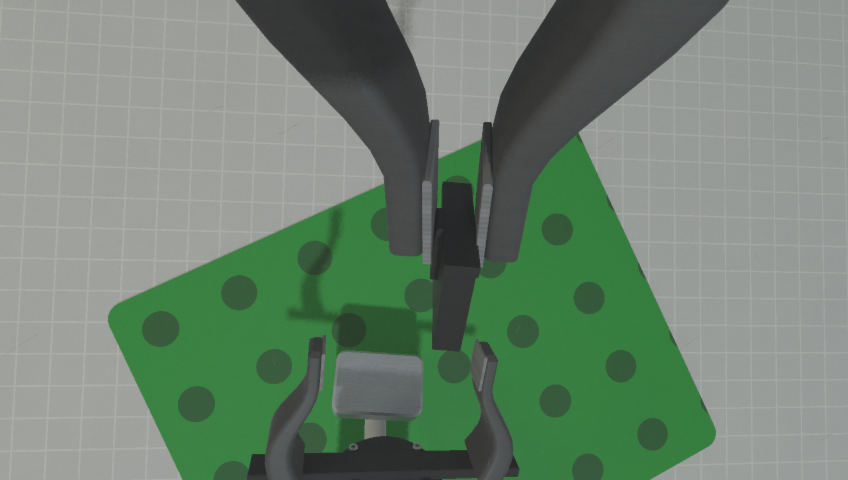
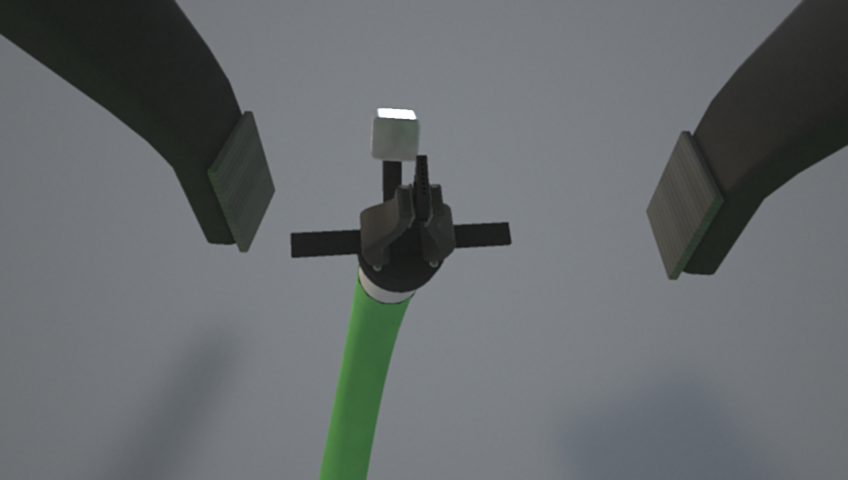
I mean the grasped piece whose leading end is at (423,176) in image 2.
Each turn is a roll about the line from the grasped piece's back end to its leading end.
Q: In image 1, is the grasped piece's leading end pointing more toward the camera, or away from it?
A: away

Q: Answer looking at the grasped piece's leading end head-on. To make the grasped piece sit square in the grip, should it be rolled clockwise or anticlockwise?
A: anticlockwise

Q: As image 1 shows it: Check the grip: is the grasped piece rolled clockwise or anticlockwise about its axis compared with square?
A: anticlockwise

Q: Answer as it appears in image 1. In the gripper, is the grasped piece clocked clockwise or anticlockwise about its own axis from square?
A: anticlockwise

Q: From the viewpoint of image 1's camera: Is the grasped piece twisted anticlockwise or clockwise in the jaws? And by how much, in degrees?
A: 4° anticlockwise
